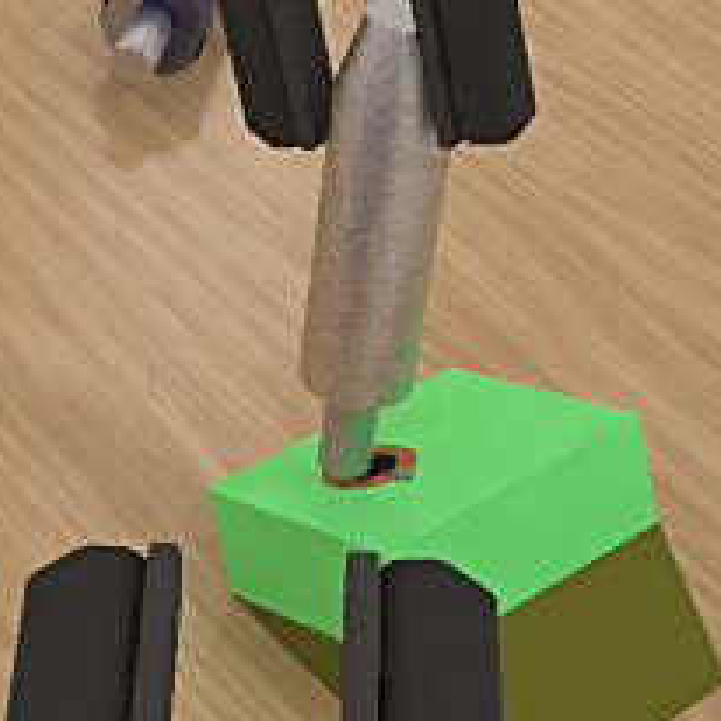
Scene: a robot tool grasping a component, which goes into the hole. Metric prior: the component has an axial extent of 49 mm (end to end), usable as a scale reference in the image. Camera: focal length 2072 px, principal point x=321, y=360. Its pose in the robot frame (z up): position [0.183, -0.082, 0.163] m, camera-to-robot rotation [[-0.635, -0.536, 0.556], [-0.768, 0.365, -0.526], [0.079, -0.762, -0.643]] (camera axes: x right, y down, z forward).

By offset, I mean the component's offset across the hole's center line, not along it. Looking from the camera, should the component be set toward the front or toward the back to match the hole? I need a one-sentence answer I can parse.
It should be set toward the back.
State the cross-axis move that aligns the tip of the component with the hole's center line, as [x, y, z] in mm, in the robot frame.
[1.3, -4.3, -0.6]
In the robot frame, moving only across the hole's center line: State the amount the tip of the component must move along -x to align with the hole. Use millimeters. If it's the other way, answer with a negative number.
-1
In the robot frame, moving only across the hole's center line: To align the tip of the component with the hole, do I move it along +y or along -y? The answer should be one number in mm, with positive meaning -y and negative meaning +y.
4
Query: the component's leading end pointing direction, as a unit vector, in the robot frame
[-0.09, 0.12, -0.99]
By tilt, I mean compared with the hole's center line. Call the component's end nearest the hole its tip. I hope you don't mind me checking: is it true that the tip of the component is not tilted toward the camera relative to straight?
Yes
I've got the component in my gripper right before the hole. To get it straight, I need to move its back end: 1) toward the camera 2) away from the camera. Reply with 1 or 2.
2
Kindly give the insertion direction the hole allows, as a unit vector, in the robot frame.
[-0.43, 0.00, -0.90]
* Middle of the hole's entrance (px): x=369, y=466
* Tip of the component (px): x=343, y=468
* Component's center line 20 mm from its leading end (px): x=367, y=299
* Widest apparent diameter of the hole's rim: 58 px
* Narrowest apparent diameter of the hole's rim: 23 px
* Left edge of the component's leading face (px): x=324, y=467
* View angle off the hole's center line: 67°
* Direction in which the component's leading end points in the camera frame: [-0.11, 0.85, 0.52]
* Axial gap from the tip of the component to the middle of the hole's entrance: 2 mm
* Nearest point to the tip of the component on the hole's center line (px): x=366, y=449
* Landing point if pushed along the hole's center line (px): x=346, y=485
